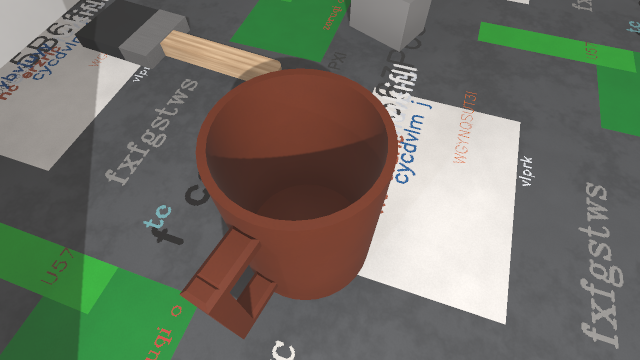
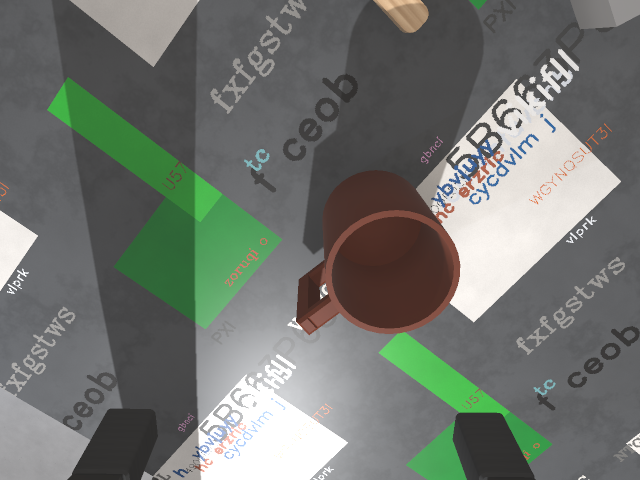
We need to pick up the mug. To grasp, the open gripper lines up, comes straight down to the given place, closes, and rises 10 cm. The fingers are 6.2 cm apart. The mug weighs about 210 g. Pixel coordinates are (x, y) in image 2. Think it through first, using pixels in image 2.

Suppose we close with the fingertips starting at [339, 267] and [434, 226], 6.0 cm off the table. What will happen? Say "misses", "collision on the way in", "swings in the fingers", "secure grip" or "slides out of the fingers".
Way in: a finger hits the mug at [333, 302].
Answer: collision on the way in
